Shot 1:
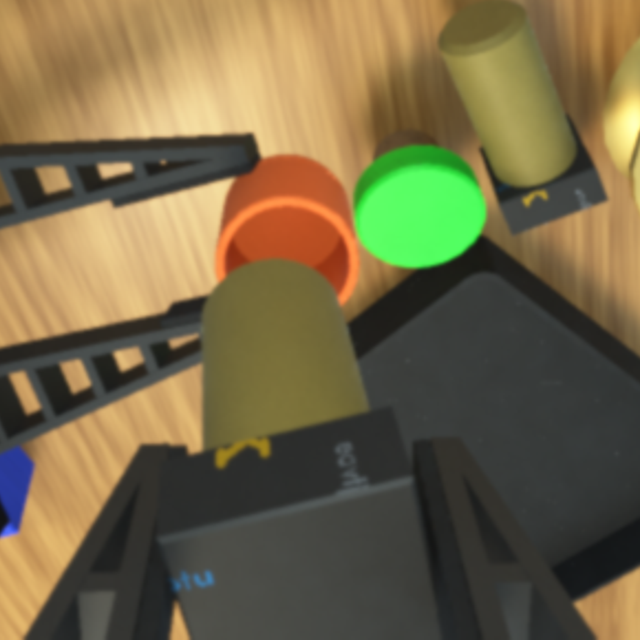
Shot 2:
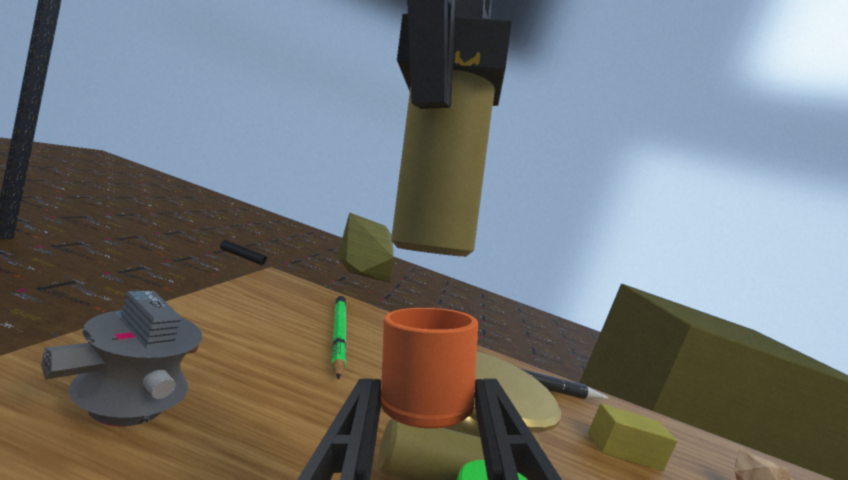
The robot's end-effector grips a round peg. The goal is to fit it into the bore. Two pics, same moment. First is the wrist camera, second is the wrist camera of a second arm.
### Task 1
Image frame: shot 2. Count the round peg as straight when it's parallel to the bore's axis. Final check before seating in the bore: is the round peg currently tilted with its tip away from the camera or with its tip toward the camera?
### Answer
It is tilted with its tip 4° toward the camera.

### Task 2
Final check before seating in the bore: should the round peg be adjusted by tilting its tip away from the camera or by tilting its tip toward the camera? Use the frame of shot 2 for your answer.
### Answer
It should be adjusted by tilting its tip 4° away from the camera.

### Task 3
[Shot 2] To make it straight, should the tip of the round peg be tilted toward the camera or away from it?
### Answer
The tip should be tilted 4° away from the camera.

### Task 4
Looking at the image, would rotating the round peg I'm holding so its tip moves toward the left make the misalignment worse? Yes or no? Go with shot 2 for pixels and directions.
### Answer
Yes

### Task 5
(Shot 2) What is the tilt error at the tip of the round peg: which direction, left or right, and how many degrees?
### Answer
Left, 5°

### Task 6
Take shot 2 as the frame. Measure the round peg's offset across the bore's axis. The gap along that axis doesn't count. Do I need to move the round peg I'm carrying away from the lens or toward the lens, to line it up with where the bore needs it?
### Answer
I need to move it away from the lens.

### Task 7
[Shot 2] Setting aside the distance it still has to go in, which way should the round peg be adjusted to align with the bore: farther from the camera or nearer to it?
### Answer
Farther
